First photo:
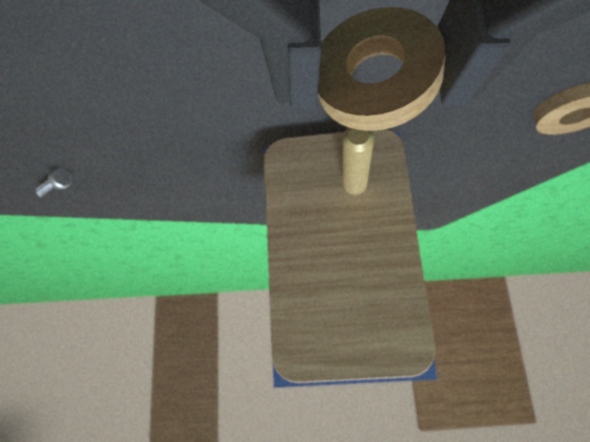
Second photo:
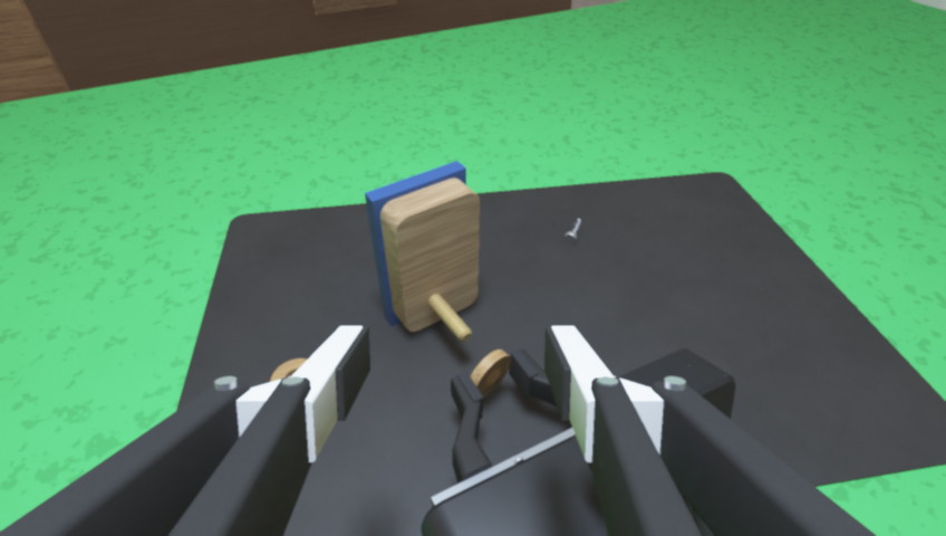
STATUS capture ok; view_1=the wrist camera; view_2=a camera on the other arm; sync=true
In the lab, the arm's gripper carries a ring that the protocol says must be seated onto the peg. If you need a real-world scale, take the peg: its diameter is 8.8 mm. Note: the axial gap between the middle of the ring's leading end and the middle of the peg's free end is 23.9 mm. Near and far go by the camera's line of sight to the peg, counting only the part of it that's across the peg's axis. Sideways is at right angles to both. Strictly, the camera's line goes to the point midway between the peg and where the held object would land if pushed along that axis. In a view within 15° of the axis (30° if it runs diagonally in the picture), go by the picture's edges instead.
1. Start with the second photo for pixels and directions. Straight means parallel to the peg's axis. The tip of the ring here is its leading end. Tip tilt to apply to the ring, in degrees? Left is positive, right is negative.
-8°

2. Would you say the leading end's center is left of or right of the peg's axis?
Left

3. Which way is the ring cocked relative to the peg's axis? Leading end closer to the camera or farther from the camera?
Closer

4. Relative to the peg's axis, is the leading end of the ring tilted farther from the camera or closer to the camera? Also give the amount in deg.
8° closer
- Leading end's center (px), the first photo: (377, 77)
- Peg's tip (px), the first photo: (358, 135)
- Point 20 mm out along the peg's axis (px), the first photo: (361, 94)
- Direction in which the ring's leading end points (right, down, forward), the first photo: [0.30, 0.33, 0.90]
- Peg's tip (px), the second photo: (467, 337)
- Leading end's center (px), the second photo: (485, 370)
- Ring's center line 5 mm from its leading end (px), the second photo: (492, 375)
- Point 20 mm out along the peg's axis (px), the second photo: (487, 360)
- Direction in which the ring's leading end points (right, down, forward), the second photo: [-0.70, -0.53, 0.48]
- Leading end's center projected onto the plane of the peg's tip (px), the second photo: (461, 341)
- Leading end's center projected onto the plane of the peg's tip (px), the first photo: (370, 129)

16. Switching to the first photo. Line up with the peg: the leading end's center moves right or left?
Left

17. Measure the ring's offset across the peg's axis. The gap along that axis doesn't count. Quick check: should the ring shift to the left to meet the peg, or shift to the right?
It should shift to the left.
